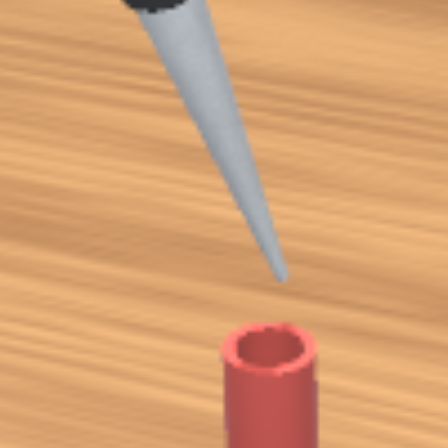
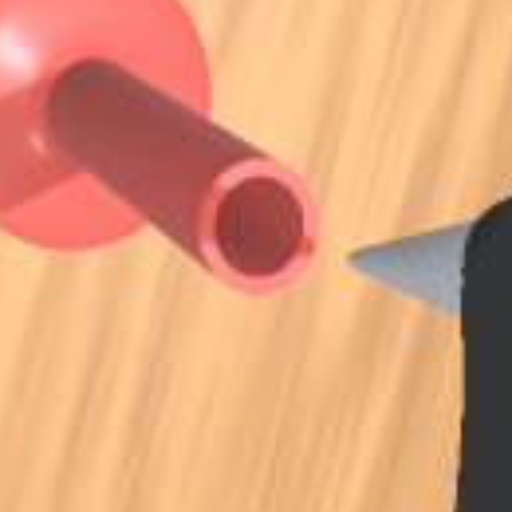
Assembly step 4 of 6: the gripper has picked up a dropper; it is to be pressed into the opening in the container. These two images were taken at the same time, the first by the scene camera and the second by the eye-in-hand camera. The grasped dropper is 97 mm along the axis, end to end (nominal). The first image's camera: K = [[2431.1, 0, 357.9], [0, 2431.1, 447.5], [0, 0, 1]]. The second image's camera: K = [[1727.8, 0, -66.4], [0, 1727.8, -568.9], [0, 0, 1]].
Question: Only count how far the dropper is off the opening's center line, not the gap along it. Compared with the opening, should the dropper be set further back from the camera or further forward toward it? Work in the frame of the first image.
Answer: Further forward
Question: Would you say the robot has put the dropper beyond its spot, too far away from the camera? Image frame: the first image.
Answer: Yes
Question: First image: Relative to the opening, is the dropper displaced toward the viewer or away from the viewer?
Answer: Away from the viewer
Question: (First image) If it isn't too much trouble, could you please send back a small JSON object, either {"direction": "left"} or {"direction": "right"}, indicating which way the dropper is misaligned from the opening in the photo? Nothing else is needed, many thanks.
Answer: {"direction": "right"}
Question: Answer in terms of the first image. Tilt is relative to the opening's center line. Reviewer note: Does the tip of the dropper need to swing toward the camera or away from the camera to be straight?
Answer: The tip needs to swing 11° toward the camera.
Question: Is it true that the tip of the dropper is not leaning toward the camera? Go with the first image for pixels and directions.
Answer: Yes
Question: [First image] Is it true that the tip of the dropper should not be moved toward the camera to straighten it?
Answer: No
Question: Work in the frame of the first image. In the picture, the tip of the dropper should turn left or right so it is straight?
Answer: left
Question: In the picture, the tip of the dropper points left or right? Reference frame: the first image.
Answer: right
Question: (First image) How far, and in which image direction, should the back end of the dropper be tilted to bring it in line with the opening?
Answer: 16° to the right
